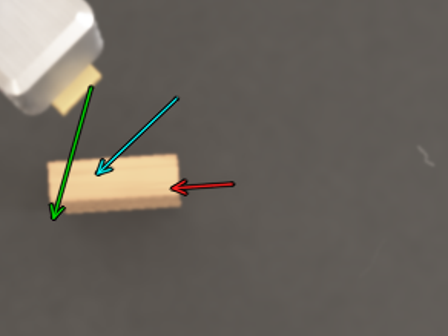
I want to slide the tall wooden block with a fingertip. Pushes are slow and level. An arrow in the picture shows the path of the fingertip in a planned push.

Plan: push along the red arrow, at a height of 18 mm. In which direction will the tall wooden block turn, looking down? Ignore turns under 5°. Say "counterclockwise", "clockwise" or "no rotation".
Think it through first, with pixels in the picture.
The push goes from (232, 184) to (173, 188).
In the picture, it goes mostly left.
The center of mass is at (118, 185). Projected to the push's height, it's at (120, 189).
The push's line passes through the center of mass.
Pushing left, through the center of mass, slides it with almost no turn.
Answer: no rotation
